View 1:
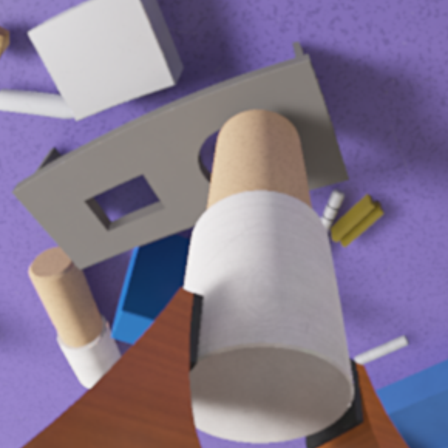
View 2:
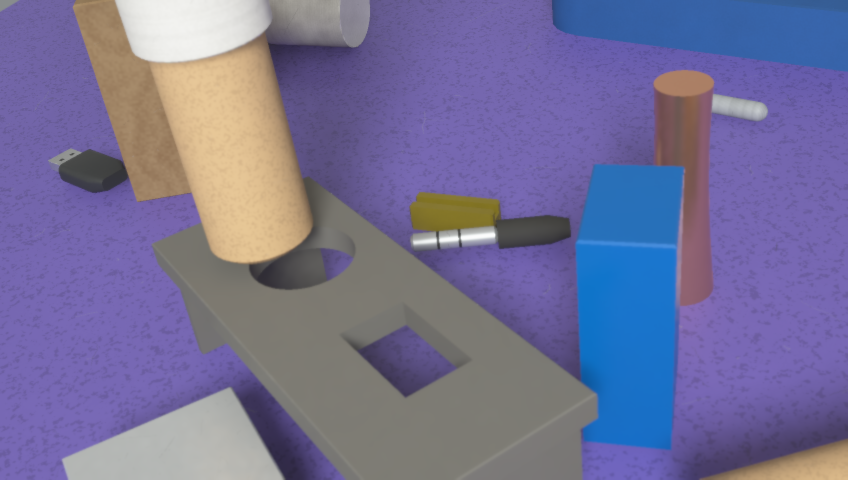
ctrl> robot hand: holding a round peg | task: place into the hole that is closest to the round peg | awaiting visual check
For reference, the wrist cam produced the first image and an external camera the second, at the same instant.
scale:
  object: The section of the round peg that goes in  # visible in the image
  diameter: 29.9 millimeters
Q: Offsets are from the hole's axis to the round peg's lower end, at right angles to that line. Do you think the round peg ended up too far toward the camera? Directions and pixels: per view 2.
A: No

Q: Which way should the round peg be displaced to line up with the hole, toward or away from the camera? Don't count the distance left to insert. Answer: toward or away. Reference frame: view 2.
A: toward

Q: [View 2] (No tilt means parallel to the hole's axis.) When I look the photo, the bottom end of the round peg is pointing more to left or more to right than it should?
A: right

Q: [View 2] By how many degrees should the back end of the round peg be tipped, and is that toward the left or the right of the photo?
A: 1.8°, toward the right.

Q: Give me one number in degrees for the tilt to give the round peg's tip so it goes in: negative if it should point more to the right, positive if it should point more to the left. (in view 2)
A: +1.8°

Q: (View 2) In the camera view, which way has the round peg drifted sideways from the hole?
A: To the left

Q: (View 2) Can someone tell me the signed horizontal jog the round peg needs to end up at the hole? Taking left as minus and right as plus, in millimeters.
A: +9 mm

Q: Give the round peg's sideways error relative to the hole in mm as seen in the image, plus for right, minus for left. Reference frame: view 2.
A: -9 mm
